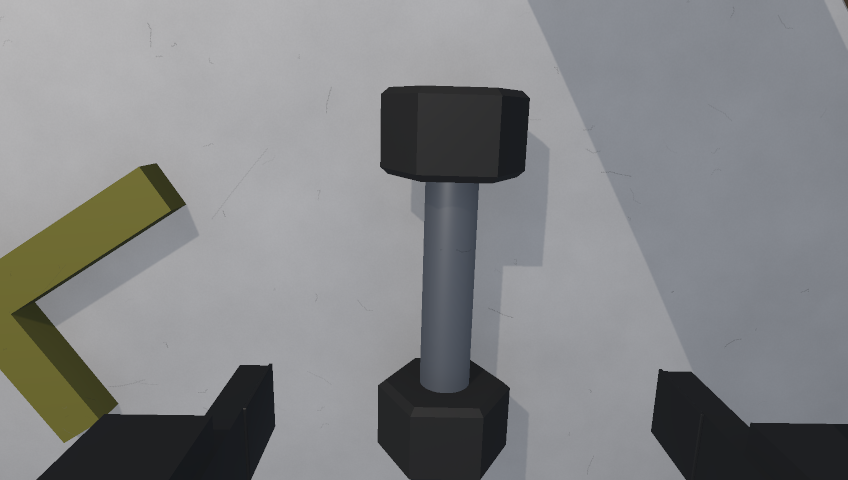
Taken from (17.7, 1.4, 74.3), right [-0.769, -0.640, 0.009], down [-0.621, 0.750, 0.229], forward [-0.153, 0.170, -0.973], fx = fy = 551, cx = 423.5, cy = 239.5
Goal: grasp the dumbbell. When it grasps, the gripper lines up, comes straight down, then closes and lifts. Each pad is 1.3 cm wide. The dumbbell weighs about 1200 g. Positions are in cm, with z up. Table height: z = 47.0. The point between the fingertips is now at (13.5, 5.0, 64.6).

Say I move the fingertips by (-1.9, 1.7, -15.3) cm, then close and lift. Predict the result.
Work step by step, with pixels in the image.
Open fingertips: (368, 280) and (523, 283)
Their height above the table: 2.3 cm
Way in: clear.
The fingers overlap it by 1.7 cm from their tips.
Width at the pads: 2.3 cm
Once gripped, the pads press on it head-on.
Weight: about 1200 g
Center of mass: (448, 282), 0.1 cm horizontally from the middle of where it's gripped
The pads can hold that.
Answer: It's held firmly, and lifts cleanly.

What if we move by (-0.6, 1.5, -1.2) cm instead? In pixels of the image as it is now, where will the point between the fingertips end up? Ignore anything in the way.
(436, 435)

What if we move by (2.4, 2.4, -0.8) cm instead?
(301, 390)

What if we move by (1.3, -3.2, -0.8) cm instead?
(515, 223)
